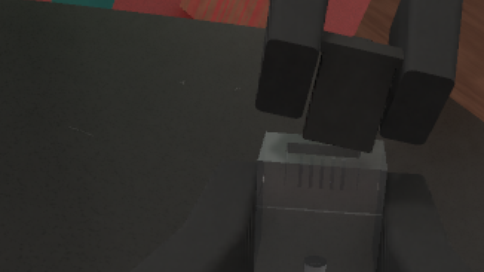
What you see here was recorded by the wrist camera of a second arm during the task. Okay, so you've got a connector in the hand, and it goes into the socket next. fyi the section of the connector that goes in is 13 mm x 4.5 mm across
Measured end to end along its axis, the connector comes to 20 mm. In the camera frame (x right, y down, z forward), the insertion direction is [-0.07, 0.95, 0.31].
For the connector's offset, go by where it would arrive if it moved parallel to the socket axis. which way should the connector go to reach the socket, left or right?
left
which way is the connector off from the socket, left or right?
right
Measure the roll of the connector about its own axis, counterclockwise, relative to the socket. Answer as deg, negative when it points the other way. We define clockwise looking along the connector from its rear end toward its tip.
+1
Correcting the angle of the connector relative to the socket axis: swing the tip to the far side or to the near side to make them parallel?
near side
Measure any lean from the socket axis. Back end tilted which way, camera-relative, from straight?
Toward the camera.
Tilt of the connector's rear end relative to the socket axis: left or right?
right
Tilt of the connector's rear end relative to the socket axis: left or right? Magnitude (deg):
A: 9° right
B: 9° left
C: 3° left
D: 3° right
A
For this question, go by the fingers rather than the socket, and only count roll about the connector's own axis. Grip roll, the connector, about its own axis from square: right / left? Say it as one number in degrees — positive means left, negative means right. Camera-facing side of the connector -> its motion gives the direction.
0
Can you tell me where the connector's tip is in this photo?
(337, 140)
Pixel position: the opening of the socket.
(323, 150)
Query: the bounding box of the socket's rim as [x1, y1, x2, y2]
[285, 142, 360, 158]
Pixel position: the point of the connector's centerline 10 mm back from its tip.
(349, 93)
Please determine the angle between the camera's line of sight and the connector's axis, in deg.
62°
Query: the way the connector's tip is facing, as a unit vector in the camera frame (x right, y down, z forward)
[-0.22, 0.87, 0.43]
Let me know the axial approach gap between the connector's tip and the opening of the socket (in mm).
2.3 mm
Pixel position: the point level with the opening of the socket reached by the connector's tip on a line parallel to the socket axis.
(336, 152)
